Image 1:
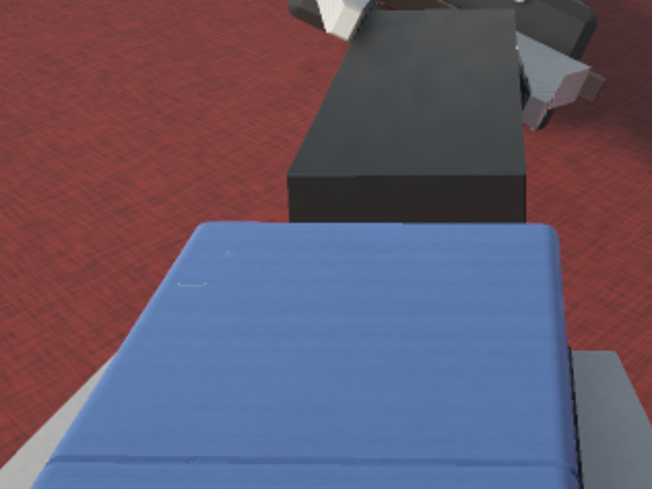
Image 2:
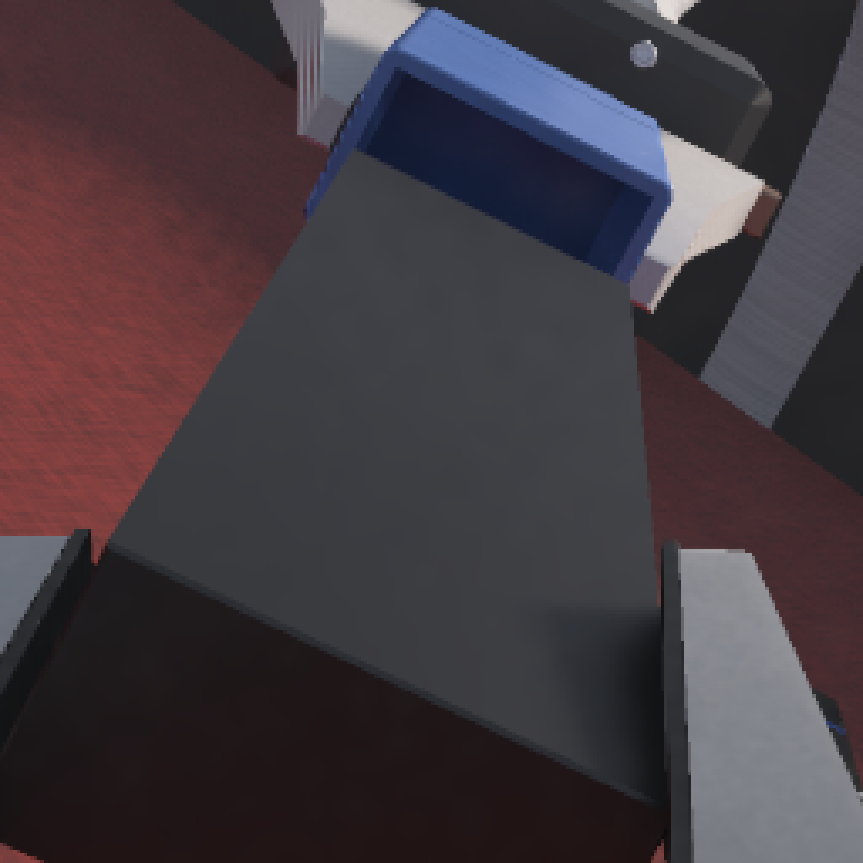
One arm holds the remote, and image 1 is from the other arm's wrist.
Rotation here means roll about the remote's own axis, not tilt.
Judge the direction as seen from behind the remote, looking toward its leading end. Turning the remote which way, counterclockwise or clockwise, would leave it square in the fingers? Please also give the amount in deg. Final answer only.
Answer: 26.5 degrees counterclockwise
